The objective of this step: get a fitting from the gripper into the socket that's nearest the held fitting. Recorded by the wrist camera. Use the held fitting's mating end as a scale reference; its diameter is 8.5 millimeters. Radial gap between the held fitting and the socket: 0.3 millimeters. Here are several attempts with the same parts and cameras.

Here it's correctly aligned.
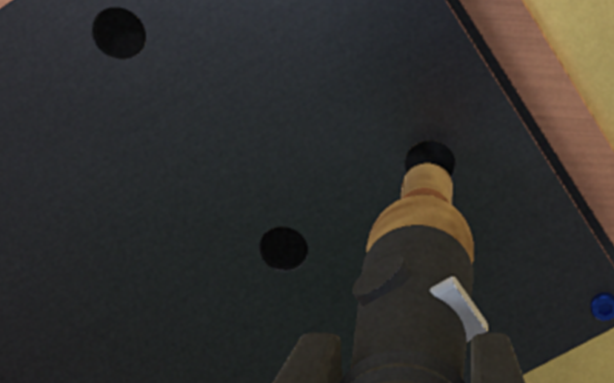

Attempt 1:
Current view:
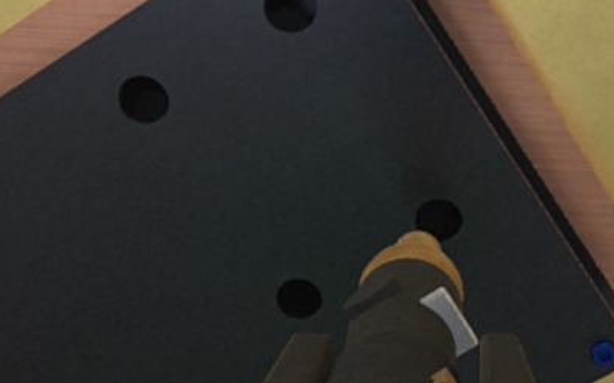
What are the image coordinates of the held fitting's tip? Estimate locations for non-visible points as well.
(417, 253)
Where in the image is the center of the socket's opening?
(438, 221)

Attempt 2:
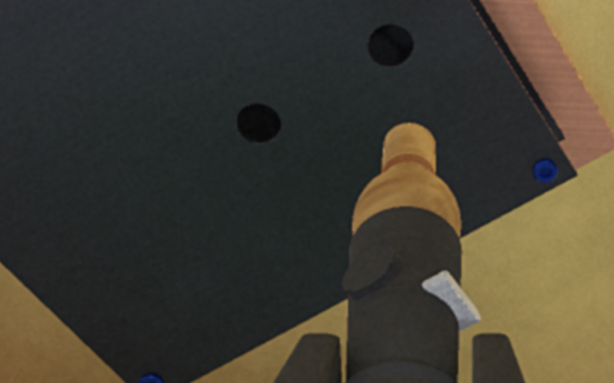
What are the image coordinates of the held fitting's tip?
(409, 142)
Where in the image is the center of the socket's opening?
(390, 46)

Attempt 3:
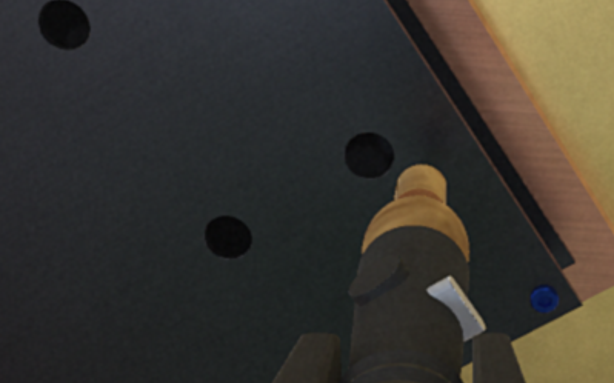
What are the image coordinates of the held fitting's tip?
(421, 185)
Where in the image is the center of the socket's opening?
(369, 156)

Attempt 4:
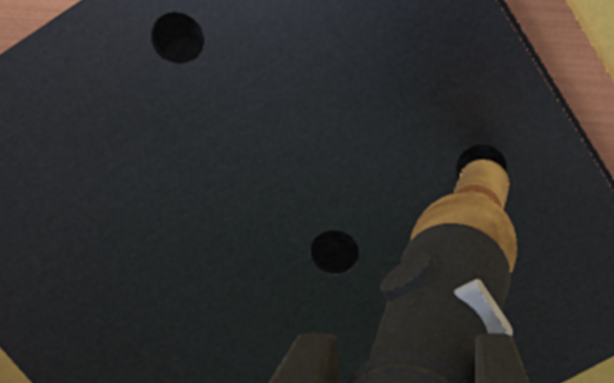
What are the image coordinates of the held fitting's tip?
(484, 180)
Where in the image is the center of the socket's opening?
(481, 168)

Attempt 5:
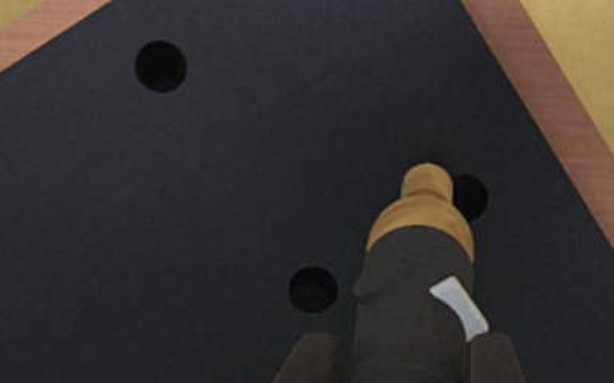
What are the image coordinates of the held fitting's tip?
(427, 184)
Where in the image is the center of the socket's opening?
(463, 199)

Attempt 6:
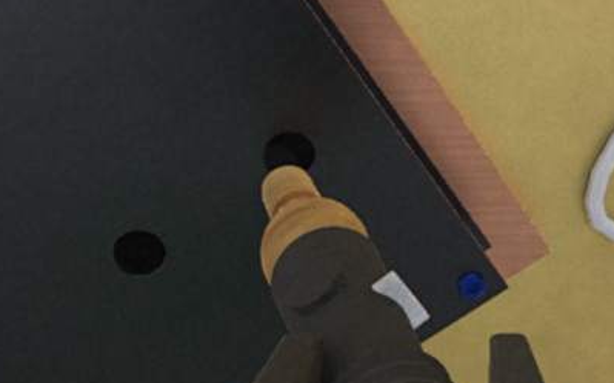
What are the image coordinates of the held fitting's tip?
(285, 187)
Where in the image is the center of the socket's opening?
(289, 155)
